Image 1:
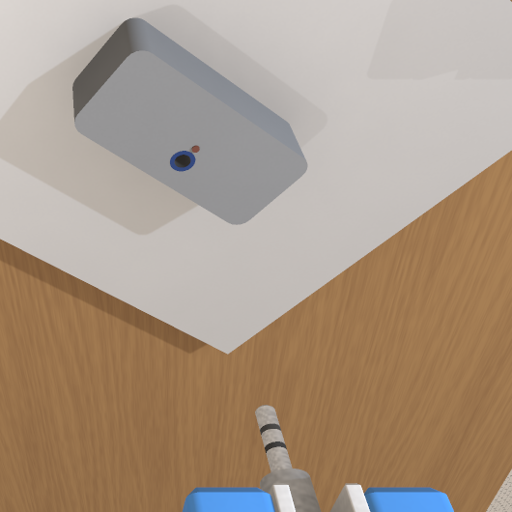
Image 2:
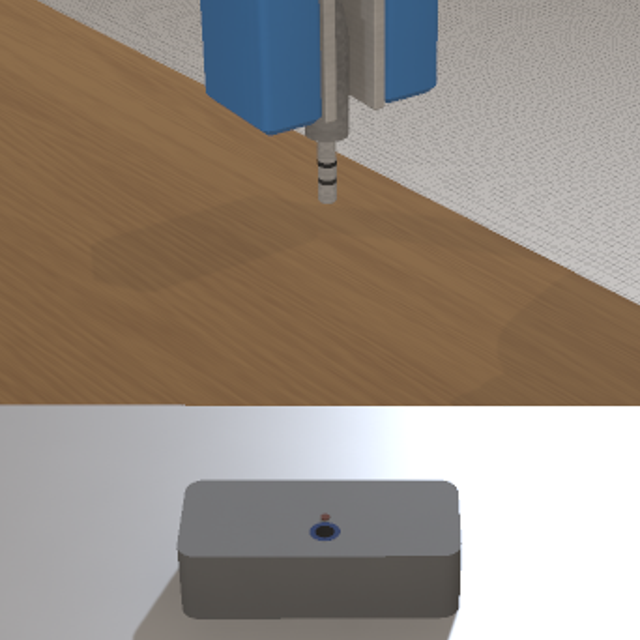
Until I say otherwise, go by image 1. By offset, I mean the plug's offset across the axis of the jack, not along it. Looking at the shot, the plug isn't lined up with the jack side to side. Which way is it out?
Right
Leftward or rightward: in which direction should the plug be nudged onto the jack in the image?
Leftward
